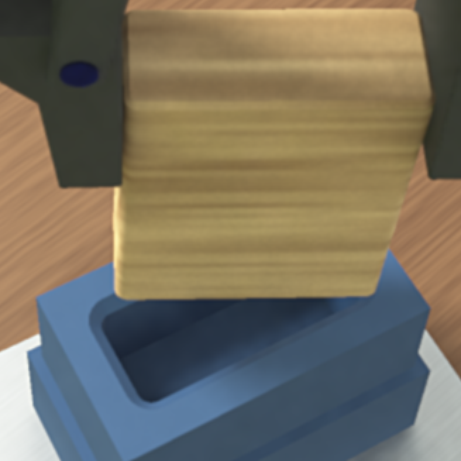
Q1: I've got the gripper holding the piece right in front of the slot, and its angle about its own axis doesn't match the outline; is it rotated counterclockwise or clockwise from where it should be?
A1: It's rotated 26° clockwise from where it should be.
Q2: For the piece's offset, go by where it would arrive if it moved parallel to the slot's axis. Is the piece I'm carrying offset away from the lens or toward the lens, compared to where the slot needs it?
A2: It's offset away from the lens.
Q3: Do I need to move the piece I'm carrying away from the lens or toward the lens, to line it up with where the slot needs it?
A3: I need to move it toward the lens.
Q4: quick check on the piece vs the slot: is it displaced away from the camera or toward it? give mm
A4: away from the camera, 0.9 mm
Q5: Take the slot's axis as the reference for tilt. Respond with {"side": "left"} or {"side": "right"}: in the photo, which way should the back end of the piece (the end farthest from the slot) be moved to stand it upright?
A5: {"side": "left"}
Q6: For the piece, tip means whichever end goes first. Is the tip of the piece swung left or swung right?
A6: It's swung left.
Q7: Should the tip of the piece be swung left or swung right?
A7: It should be swung right.
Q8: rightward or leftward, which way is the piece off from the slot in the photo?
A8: rightward
